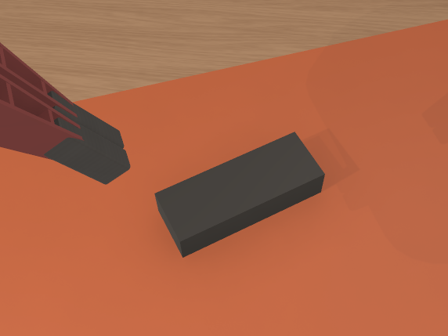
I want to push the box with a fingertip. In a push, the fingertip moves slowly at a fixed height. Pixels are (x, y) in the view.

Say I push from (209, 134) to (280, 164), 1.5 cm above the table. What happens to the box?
It slides, and turns clockwise by about 25° (seen from above).
